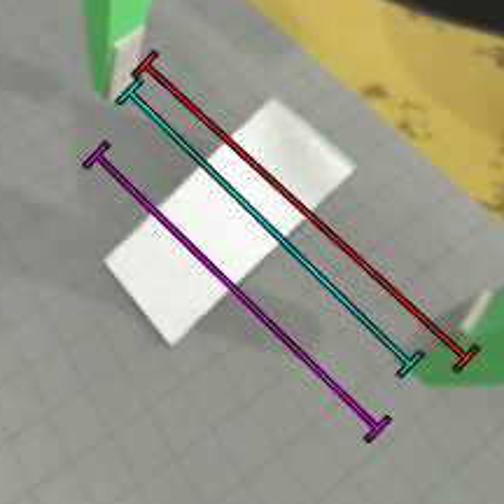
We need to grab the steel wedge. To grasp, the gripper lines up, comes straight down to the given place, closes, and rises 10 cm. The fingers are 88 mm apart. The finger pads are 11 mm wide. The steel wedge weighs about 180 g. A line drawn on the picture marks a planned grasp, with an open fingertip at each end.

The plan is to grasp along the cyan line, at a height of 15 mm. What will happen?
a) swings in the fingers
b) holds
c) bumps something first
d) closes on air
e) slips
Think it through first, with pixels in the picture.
Open fingertips: (129, 91) and (409, 364)
Way in: clear.
The fingers overlap it by 9 mm from their tips.
Width at the pads: 23 mm
Once gripped, the pads press on it head-on.
Weight: about 180 g
Center of mass: (239, 209), 0 mm horizontally from the middle of where it's gripped
The pads can hold that.
Answer: b
